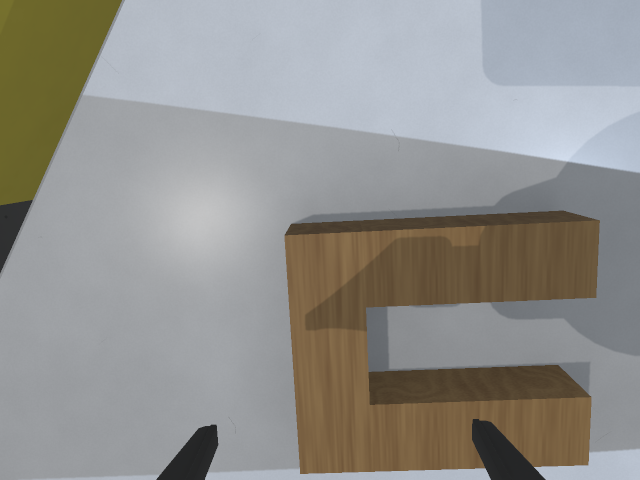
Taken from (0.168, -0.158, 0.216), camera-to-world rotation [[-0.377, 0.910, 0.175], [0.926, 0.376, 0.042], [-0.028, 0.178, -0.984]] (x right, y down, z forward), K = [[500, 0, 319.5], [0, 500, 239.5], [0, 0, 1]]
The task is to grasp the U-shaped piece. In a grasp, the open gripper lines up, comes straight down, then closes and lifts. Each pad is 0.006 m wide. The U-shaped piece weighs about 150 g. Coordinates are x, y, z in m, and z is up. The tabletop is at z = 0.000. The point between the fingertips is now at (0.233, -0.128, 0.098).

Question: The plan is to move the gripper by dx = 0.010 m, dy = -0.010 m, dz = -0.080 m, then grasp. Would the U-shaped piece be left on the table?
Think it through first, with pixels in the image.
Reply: Open fingertips: (230, 338) and (387, 333)
Their height above the table: 0.019 m
Way in: clear.
The fingers overlap it by 0.012 m from their tips.
Width at the pads: 0.029 m
Once gripped, the pads press on it head-on.
Weight: about 150 g
Center of mass: (418, 340), 0.038 m horizontally from the middle of where it's gripped
The pads can hold that.
Answer: No.
